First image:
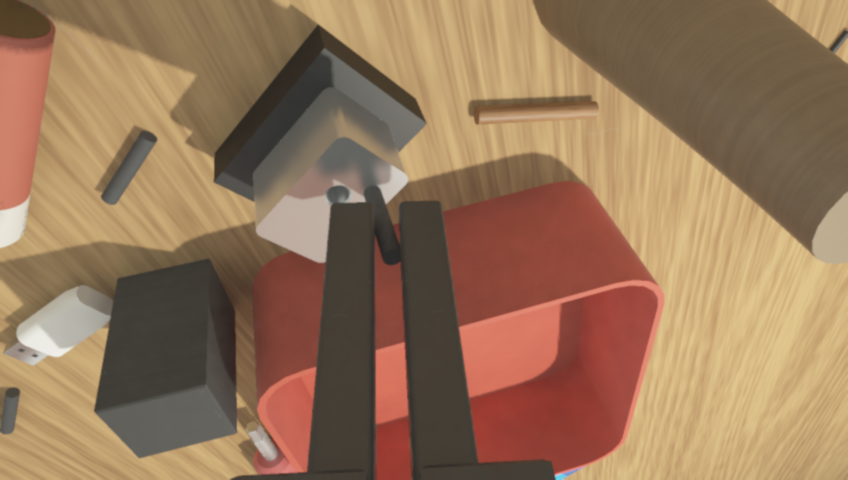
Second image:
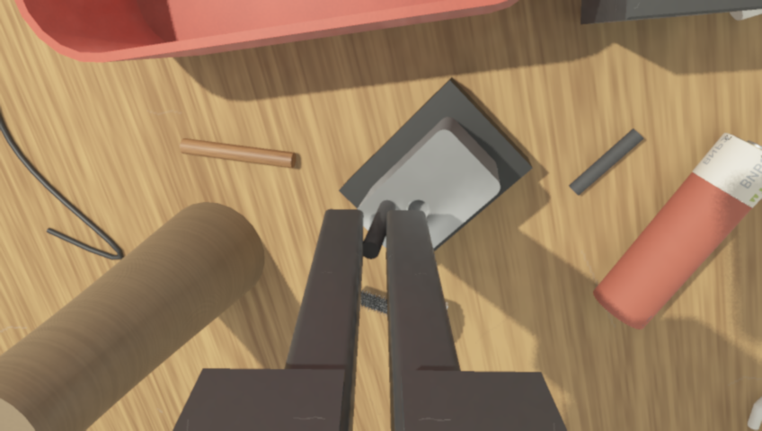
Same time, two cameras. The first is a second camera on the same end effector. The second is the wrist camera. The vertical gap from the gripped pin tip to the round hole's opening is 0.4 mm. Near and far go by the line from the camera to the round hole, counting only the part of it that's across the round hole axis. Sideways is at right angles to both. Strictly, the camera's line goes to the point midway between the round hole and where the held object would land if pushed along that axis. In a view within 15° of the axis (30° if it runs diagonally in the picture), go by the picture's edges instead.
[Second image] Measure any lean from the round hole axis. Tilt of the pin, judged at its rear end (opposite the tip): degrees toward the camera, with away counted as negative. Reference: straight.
-5°
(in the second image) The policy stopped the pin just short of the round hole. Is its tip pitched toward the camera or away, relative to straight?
Its tip is pitched toward the camera.
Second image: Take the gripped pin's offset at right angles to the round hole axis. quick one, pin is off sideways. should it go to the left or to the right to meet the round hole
to the right
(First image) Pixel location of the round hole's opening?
[338, 195]
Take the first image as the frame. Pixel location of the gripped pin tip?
[372, 193]
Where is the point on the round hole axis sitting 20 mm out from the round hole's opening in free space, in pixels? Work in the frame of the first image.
[348, 245]
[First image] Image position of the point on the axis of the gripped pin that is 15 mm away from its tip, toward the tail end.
[382, 224]
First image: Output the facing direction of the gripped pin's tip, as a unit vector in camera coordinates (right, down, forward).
[-0.24, -0.61, 0.75]
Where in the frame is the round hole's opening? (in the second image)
[418, 210]
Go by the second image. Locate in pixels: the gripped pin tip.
[387, 207]
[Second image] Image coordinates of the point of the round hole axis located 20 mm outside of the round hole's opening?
[410, 233]
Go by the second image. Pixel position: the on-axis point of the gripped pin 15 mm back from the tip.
[379, 228]
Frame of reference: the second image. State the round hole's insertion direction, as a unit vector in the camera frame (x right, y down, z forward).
[0.16, -0.32, 0.93]
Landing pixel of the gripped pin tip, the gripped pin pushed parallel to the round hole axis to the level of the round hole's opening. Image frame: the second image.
[387, 207]
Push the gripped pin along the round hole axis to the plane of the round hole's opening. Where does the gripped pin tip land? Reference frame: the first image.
[372, 192]
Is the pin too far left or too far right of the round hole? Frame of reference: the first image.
right
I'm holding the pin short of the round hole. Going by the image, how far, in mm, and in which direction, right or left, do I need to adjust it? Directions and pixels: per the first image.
9 mm, left
